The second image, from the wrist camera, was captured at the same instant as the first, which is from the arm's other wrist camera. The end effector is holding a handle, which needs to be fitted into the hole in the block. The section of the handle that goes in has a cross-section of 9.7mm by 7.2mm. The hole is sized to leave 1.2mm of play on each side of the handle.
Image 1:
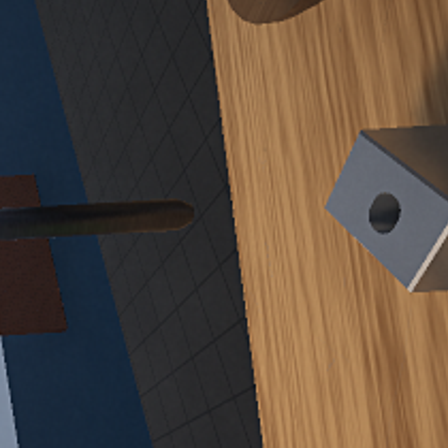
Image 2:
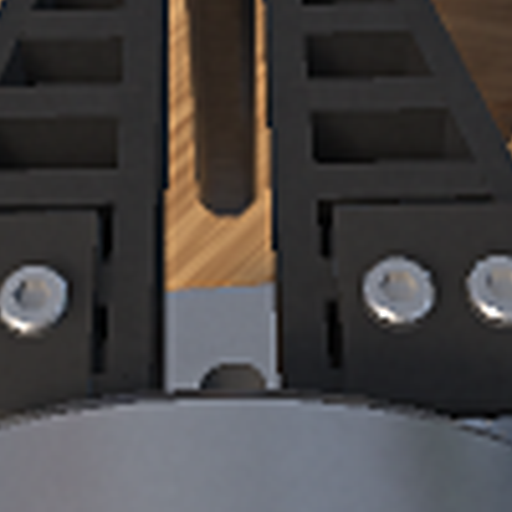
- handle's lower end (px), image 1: (190, 213)
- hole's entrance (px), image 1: (384, 213)
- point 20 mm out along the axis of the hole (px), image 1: (312, 217)
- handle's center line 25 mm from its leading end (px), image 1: (102, 218)
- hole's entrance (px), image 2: (233, 389)
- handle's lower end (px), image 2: (227, 206)
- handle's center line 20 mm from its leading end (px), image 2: (225, 132)
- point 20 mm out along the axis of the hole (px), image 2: (231, 334)
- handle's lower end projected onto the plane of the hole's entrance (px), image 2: (233, 363)
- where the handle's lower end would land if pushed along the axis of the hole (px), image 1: (372, 202)

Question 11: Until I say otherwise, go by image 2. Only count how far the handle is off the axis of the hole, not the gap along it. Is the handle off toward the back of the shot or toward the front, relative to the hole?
Toward the back

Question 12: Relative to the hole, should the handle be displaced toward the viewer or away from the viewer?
Toward the viewer

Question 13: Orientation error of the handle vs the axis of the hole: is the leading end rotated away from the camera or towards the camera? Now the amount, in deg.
1 degree towards

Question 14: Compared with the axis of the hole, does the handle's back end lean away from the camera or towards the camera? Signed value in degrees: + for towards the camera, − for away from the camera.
-1
